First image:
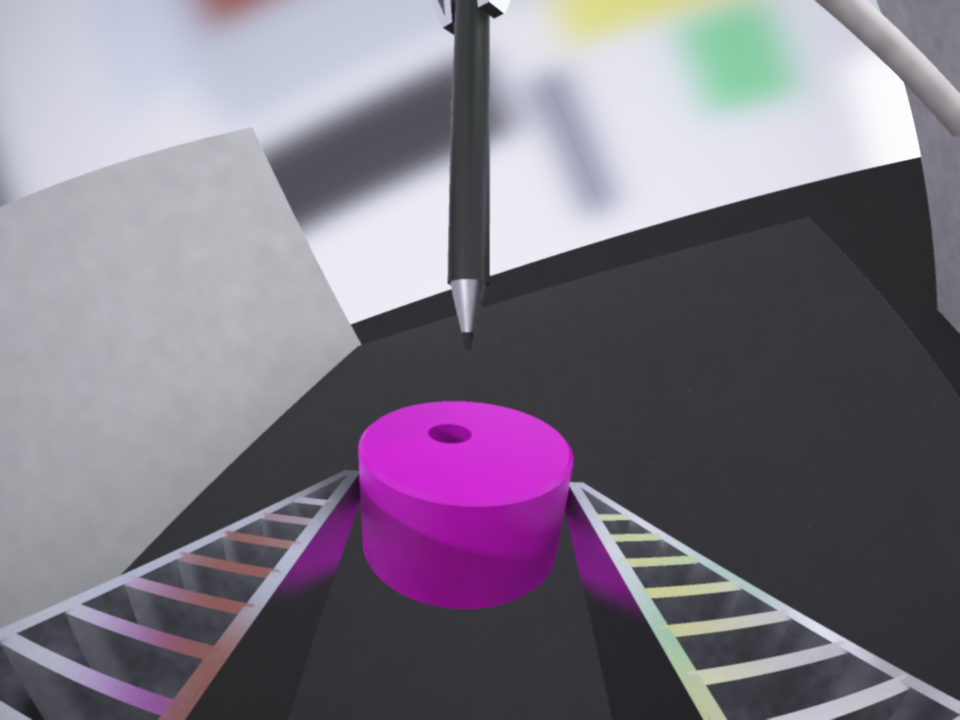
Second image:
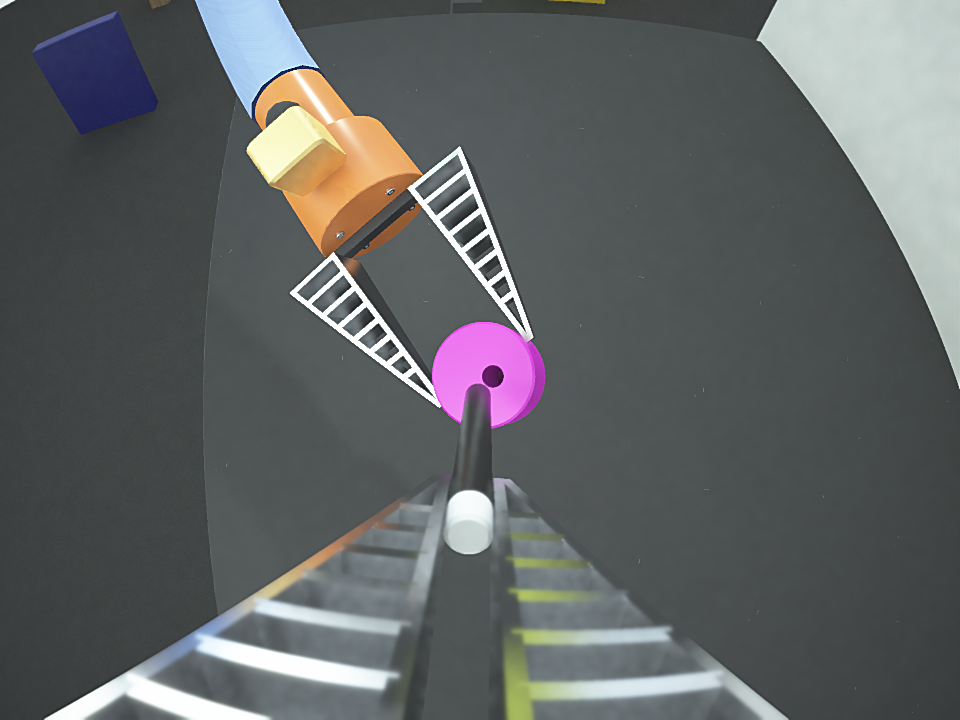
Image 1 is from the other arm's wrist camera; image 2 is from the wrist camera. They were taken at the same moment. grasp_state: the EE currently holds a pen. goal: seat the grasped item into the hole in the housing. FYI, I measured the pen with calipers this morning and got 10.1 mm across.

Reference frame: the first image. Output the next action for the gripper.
Tilt the pen's back end 3 deg right and 22 deg to the near side, pivoting on its leading end. Move the pen 3.0 mm left and 3.1 mm to the near side. Then slide it straight in.
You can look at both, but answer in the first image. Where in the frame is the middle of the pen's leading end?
[468, 349]
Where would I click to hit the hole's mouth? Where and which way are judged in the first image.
[449, 433]
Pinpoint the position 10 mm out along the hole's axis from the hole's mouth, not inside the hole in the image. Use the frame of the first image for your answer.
[452, 394]
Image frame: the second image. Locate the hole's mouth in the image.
[492, 376]
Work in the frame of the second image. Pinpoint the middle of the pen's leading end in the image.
[478, 385]
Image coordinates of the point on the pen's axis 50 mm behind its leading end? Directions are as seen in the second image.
[475, 425]
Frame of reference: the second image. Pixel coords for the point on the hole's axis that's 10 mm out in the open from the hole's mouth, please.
[486, 375]
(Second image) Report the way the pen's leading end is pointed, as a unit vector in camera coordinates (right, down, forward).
[0.02, -0.21, 0.98]
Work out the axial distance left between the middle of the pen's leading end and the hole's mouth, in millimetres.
20.3 mm
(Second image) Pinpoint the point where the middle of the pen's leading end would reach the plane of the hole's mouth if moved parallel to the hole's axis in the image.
[491, 385]
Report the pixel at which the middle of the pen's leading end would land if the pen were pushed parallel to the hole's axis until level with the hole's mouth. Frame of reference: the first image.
[462, 428]
